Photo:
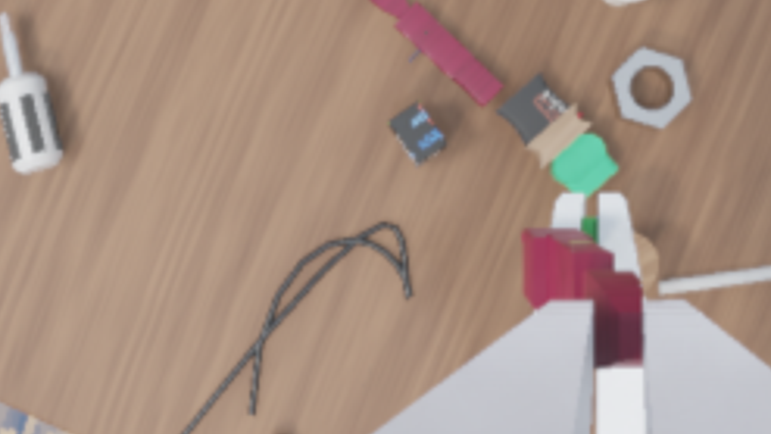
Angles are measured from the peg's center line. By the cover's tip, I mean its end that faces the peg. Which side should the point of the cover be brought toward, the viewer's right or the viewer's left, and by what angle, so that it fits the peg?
The viewer's right, 11°
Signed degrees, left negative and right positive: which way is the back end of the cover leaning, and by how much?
+11°
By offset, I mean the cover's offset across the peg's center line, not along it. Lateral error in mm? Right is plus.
-7 mm
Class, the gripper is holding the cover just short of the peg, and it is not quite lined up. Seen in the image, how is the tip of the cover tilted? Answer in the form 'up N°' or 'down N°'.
up 5°
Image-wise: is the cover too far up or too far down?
Too far down
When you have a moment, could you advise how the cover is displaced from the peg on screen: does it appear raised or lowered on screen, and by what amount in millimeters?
Lowered, 6 mm
